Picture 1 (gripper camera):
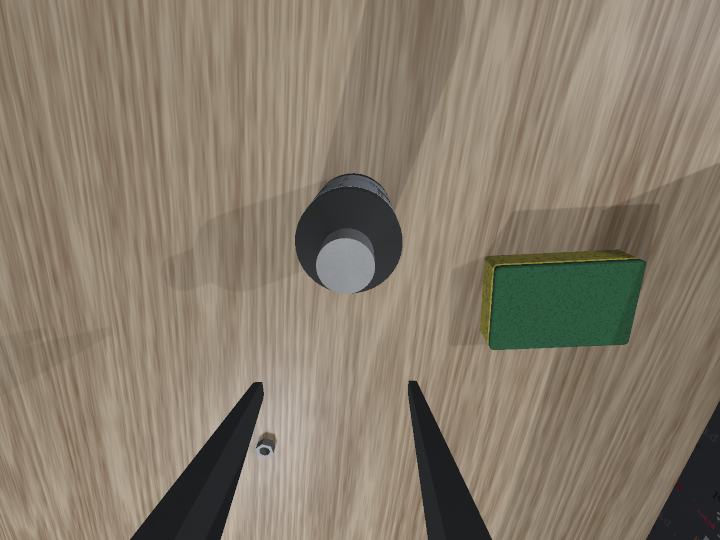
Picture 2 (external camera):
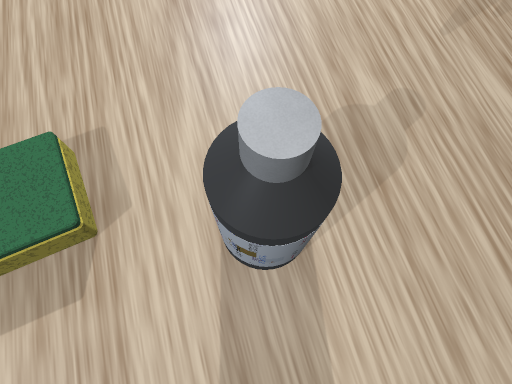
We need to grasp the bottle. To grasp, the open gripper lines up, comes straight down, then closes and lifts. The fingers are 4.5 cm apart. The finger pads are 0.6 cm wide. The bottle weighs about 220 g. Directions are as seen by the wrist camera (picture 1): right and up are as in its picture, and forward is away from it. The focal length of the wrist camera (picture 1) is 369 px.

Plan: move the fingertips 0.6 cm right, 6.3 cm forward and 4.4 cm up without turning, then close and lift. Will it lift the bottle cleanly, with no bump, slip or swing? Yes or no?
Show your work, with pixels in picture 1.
Open fingertips: (310, 255) and (404, 253)
Their height above the table: 12.5 cm
Way in: clear.
The fingers overlap it by 0.4 cm from their tips.
Width at the pads: 2.7 cm
Once gripped, the pads press on it about 5° from head-on.
Weight: about 220 g
Center of mass: (350, 228), 0.5 cm horizontally from the middle of where it's gripped
The pads can hold that.
Answer: Yes

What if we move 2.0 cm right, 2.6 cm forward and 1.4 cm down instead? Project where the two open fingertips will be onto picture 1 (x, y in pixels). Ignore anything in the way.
(333, 401) and (451, 400)

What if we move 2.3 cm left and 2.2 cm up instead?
(190, 318) and (335, 316)

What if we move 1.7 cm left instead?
(209, 389) and (353, 387)

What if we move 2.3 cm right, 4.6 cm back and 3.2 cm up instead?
(322, 293) and (566, 290)
